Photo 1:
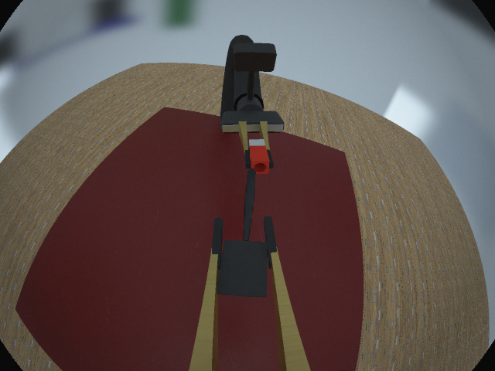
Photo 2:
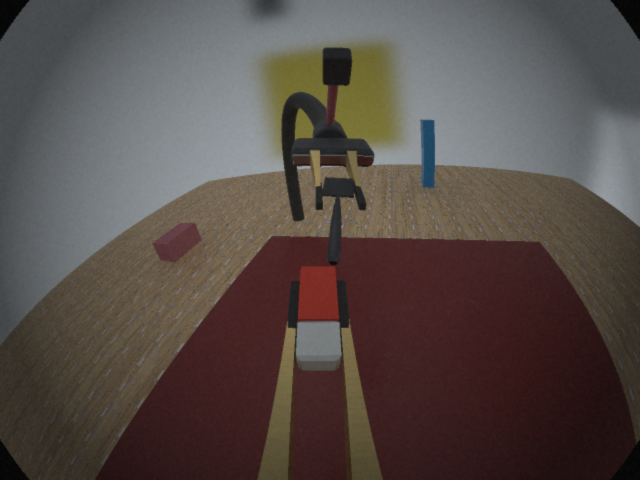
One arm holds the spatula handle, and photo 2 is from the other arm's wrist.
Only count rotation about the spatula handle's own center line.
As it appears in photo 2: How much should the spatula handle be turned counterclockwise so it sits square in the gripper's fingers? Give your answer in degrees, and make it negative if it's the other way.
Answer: 0
